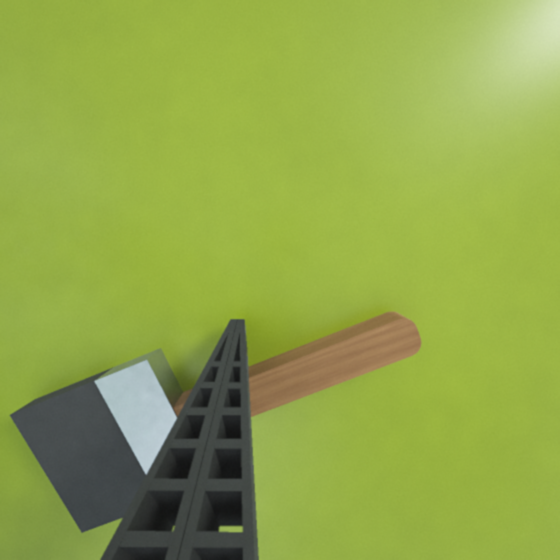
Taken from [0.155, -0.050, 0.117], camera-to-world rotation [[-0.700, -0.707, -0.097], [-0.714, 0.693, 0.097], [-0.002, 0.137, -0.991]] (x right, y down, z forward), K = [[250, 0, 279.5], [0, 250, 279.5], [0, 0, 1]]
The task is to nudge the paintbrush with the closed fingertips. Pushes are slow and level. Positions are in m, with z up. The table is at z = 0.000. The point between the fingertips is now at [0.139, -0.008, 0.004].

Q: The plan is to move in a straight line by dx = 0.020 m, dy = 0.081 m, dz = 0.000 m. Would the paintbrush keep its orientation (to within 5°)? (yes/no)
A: no

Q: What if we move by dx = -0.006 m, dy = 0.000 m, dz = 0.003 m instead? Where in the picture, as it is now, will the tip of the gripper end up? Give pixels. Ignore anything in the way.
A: [247, 344]

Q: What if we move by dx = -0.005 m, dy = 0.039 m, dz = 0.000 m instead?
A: [190, 393]

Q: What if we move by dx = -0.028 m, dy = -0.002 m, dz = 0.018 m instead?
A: [285, 391]

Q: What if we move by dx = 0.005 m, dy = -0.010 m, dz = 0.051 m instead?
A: [219, 362]

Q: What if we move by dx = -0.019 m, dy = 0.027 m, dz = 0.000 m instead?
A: [228, 397]
